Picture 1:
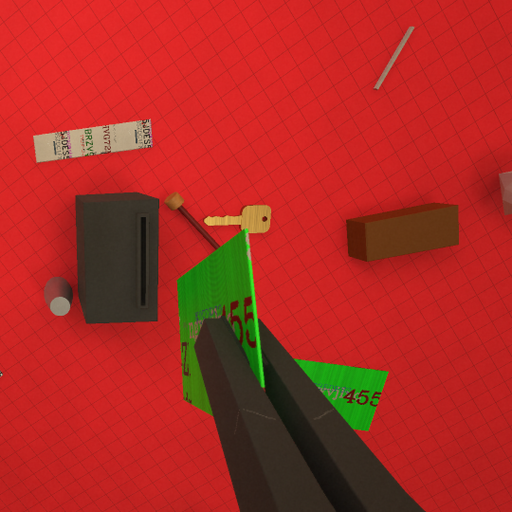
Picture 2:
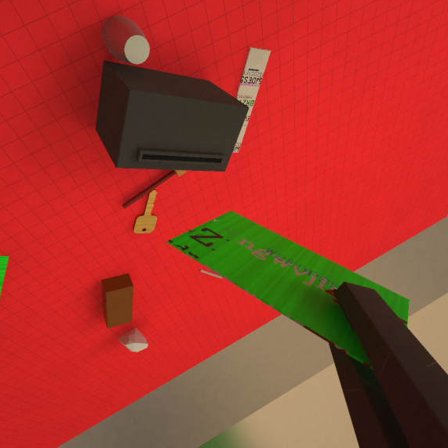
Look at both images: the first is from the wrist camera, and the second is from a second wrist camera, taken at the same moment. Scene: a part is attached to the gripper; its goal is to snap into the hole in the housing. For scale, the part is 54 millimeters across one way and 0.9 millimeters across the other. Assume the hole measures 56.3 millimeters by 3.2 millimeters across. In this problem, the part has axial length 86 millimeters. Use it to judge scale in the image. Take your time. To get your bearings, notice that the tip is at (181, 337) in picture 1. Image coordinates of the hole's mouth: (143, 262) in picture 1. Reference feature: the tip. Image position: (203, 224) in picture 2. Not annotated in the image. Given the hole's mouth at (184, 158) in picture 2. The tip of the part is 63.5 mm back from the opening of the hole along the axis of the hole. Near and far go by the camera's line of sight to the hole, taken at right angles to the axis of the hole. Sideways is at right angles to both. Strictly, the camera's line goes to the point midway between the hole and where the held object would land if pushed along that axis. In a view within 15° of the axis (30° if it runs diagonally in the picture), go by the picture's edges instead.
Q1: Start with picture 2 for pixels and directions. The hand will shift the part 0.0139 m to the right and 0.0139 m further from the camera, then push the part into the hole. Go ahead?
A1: No. Swing the part's tail end 22° to the left and 17° nearer to the camera, pivoting on its tip. Turn it 3° anticlockwise, as seen from its tail end. Then make that move, and slide it straight in.

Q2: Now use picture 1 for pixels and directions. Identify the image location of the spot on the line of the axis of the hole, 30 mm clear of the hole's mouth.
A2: (157, 276)

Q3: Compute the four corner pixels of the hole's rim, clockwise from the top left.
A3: (140, 217), (146, 216), (145, 305), (140, 305)

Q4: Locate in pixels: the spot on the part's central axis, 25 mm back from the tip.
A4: (195, 336)

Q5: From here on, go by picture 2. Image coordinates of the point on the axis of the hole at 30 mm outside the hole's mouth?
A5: (206, 184)

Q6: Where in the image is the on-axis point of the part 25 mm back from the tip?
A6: (250, 250)

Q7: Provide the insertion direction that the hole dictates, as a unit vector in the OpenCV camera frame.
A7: [-0.40, -0.61, 0.68]

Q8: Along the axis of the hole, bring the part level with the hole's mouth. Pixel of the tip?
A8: (155, 158)

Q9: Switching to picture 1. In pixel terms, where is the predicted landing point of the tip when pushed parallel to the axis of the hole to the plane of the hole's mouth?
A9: (144, 292)
